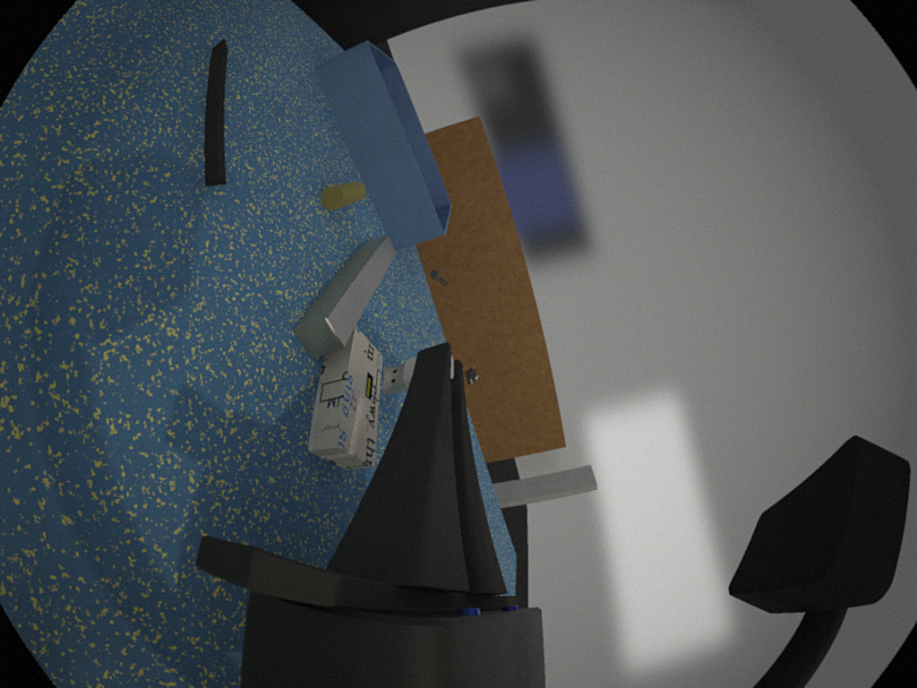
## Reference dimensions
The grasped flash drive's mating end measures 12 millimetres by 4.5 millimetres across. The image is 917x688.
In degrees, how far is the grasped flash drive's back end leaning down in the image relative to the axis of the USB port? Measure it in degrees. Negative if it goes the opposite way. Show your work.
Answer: Tip at (386, 382)
10 mm back along its center line: (405, 376)
If it were straight, that would be at (405, 377)
The difference has a component of 1.1 px up in the image
At about 2.31 px/mm, that's 1.1 / 2.31 = 0.5 mm
Its back end leans asin(0.5 / 10) = 3° that way, so its tip points down in the image
So: -3

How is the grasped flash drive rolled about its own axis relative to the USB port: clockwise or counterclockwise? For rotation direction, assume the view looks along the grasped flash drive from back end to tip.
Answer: Clockwise
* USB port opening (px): (369, 386)
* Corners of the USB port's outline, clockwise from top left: (367, 371), (373, 377), (371, 400), (364, 395)
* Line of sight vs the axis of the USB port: 60°
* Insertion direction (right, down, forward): [-0.95, 0.23, 0.21]
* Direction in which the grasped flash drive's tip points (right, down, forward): [-0.92, 0.27, 0.27]
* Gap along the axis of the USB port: 8.9 mm
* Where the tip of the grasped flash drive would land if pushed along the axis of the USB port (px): (369, 386)
